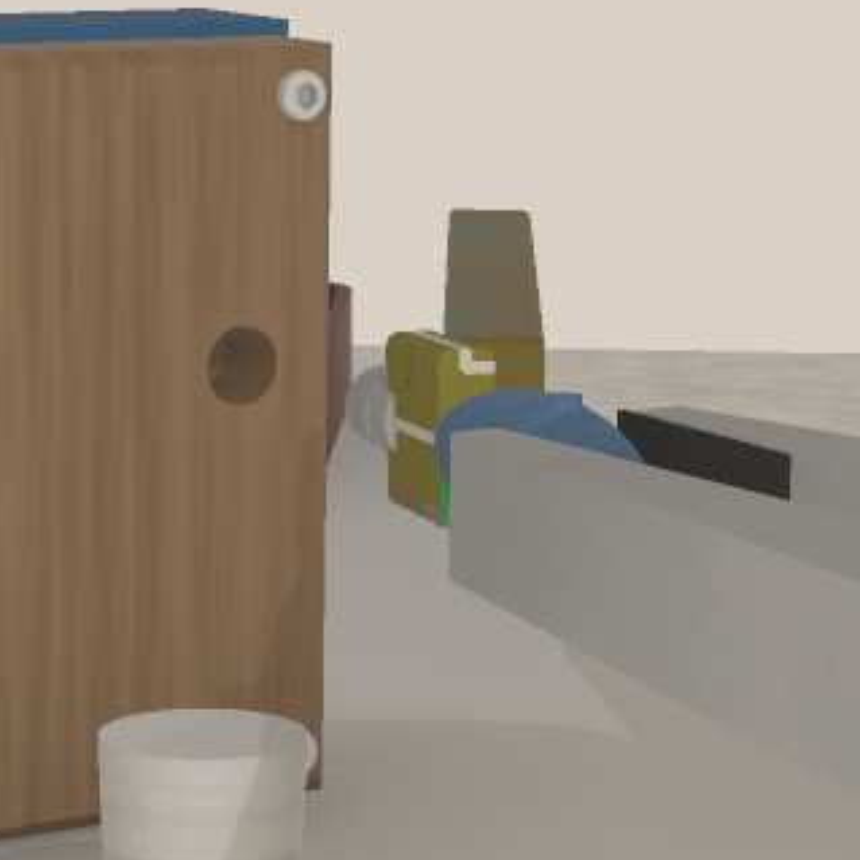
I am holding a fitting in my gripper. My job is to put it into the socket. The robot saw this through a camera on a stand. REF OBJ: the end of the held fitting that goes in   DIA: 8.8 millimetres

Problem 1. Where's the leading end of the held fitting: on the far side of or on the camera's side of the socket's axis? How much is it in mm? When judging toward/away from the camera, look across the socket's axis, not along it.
Far side, 7.5 mm
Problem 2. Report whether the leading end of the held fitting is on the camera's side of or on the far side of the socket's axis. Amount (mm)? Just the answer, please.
Far side, 7.5 mm
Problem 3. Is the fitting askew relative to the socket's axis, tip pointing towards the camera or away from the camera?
Away
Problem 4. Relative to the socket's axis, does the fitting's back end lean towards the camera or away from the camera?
Towards
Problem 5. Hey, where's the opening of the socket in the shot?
(242,366)
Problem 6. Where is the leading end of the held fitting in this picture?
(382,404)
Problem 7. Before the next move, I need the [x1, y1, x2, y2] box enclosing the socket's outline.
[207, 325, 276, 406]
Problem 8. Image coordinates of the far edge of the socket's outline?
(275,374)
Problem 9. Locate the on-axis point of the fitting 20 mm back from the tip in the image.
(441,429)
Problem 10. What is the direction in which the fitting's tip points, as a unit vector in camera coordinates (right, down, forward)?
[-0.36, -0.09, 0.93]
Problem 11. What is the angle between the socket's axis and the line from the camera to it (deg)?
33°
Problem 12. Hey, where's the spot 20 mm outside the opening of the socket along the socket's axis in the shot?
(340,391)
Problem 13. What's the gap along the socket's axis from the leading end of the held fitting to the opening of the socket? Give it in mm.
17.6 mm
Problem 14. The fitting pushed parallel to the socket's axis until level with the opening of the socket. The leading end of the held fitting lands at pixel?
(296,381)
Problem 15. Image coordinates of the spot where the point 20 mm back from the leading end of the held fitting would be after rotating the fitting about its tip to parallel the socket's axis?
(488,432)
